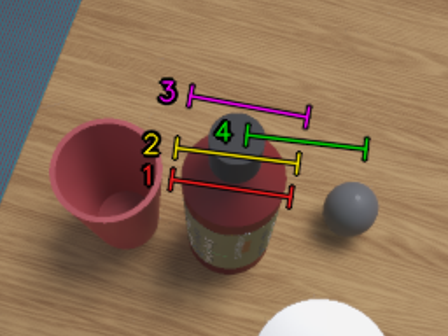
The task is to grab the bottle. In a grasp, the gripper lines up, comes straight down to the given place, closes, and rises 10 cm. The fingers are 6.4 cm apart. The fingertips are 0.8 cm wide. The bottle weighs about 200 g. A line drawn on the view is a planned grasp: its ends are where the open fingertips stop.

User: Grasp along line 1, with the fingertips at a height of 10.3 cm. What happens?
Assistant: It slips out of the fingers as they lift.
